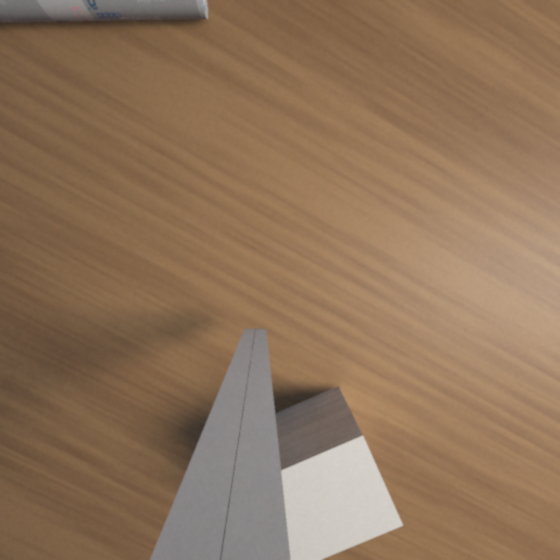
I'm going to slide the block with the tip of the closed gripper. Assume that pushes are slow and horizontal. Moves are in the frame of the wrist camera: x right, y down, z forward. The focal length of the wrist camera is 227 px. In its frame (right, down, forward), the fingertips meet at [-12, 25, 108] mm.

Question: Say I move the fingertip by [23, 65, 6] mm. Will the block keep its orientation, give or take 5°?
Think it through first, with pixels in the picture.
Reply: The push goes from [255, 333] to [303, 459].
In the picture, it goes mostly down.
The center of mass is at [319, 465].
The push's line passes left of the center of mass.
Pushing down, left of the center of mass, turns it counterclockwise.
Answer: No.
